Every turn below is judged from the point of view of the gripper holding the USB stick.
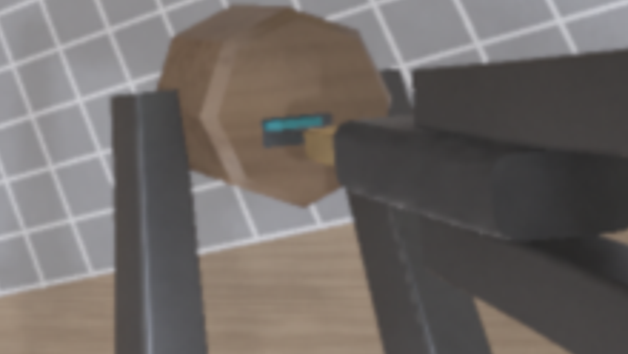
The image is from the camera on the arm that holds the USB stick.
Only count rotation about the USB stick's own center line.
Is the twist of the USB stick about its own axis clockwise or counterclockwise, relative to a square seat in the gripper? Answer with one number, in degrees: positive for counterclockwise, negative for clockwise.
1.8
